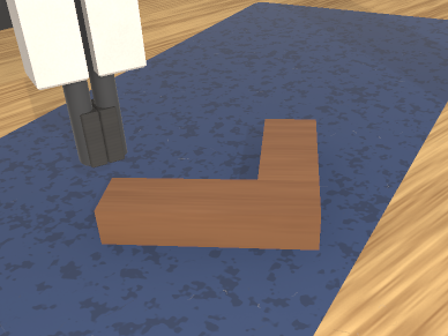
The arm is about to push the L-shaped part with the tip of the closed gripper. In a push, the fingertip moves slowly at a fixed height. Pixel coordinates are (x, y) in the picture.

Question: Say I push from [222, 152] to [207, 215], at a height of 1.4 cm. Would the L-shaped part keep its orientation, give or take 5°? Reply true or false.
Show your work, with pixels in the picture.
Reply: In the picture, it goes mostly down.
The center of mass is at [244, 190]. Projected to the push's height, it's at [244, 181].
The push's line passes left of the center of mass.
Pushing down, left of the center of mass, turns it counterclockwise.
Answer: false
